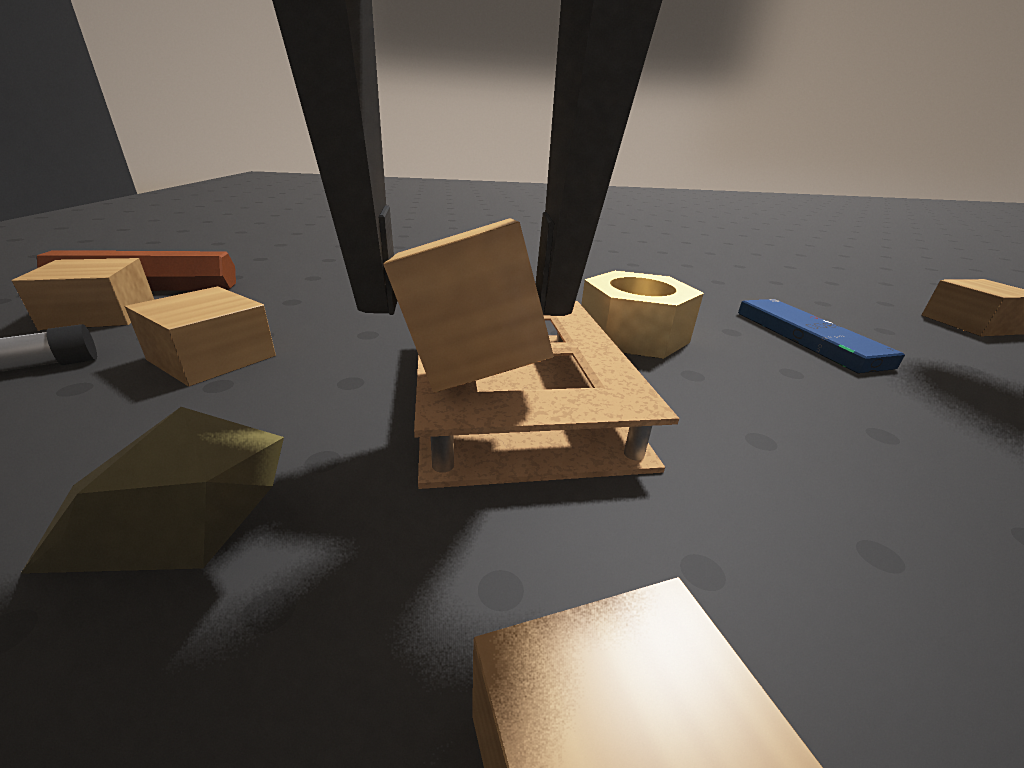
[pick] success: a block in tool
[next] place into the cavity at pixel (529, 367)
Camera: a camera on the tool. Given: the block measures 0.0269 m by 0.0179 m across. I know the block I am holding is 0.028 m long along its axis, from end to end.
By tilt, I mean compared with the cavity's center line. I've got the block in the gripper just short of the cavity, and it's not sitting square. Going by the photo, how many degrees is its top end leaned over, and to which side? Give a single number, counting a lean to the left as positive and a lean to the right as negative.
18.6°

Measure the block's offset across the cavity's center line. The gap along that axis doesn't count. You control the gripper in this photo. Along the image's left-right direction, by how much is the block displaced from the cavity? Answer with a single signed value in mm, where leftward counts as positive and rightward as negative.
+9.5 mm

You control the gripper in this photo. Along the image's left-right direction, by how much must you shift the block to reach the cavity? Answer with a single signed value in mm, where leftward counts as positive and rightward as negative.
-9.5 mm

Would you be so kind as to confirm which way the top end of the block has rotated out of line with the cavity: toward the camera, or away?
Away

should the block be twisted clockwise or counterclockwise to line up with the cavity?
counterclockwise

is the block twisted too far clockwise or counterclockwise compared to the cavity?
clockwise

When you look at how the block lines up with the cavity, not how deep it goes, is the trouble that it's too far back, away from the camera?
No
